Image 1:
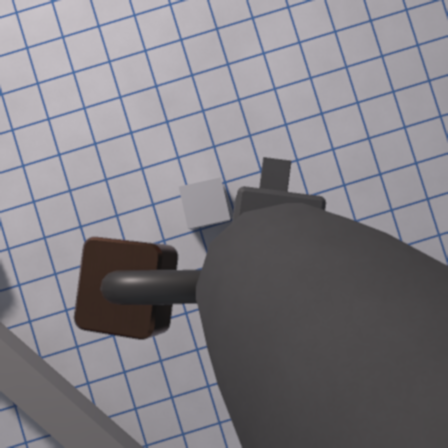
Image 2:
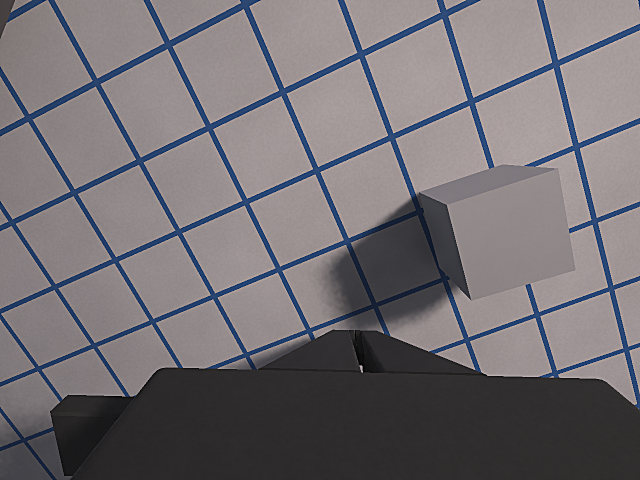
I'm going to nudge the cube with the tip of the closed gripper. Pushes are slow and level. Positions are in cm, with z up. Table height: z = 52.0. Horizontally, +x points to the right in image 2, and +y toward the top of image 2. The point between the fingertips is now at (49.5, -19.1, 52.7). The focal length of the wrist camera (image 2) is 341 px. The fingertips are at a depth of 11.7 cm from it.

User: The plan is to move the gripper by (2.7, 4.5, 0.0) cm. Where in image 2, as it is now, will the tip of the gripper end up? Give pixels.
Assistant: (444, 205)

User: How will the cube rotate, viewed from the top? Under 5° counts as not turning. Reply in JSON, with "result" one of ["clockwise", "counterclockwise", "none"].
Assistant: {"result": "clockwise"}
